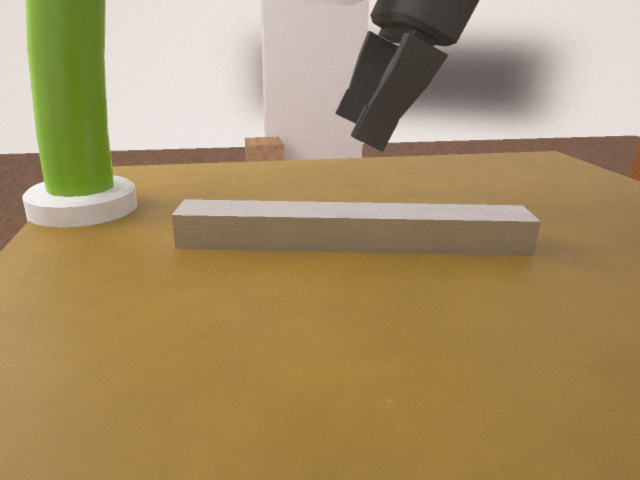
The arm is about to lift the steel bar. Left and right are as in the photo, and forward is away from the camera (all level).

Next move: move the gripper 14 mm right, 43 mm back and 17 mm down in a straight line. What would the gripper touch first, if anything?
Nothing
